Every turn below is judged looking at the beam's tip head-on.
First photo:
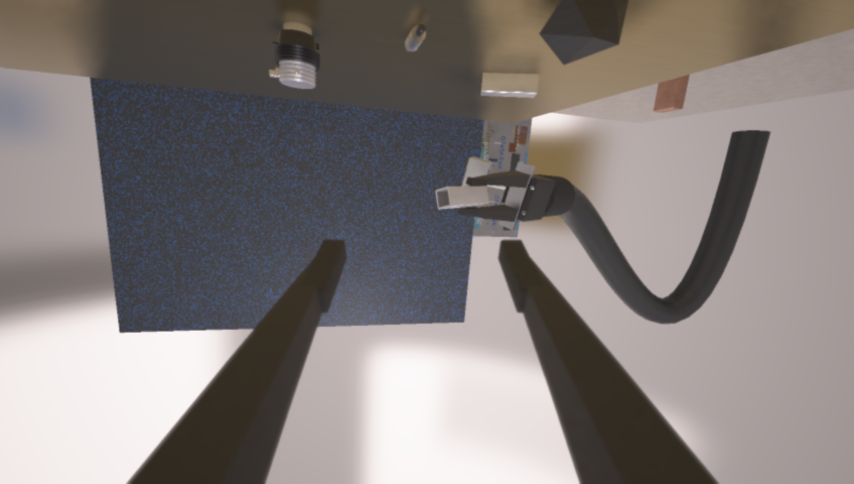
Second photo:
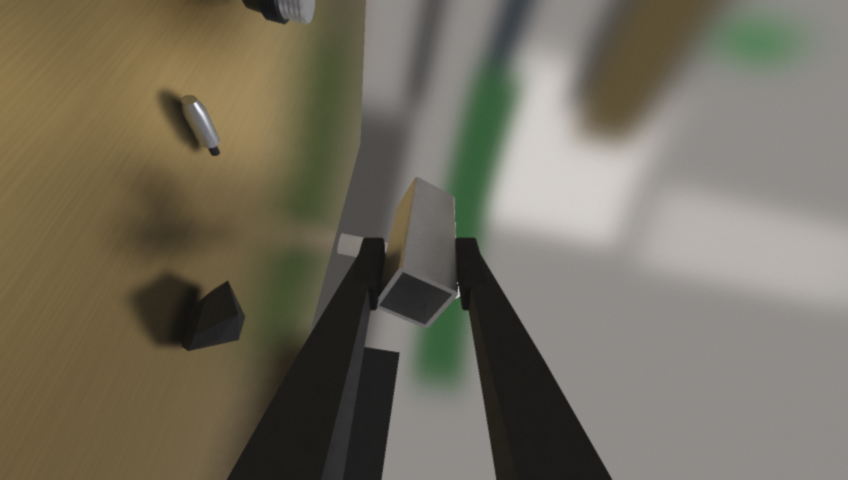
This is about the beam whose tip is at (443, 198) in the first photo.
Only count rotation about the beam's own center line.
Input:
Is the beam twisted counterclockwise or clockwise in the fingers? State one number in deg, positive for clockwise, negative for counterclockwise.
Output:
-29
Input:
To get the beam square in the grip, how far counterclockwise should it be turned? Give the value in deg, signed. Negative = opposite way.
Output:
-29
